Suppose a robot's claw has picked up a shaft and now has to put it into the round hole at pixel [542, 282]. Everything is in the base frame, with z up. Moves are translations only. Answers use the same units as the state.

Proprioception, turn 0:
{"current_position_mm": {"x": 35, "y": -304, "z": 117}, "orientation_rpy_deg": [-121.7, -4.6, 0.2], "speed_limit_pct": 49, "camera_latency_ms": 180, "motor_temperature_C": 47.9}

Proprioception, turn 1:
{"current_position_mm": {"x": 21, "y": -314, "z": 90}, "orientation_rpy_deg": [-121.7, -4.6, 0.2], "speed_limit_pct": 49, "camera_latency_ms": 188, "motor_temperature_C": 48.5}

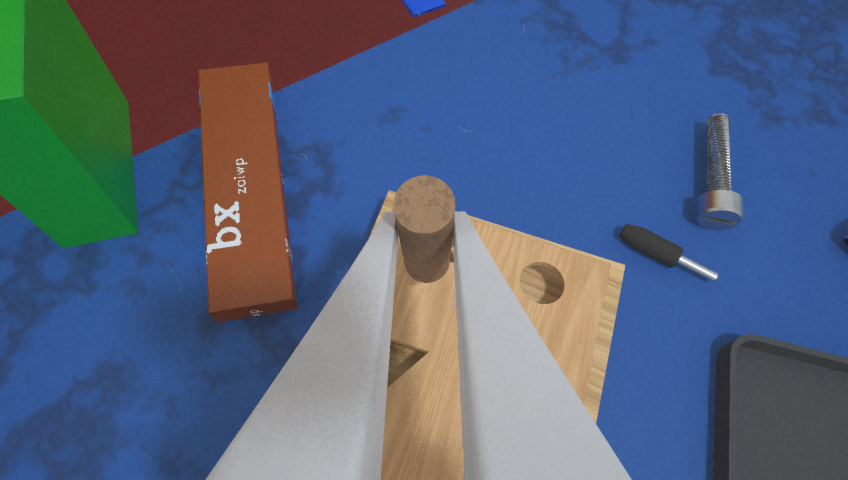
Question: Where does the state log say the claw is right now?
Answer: {"x": 21, "y": -314, "z": 90}
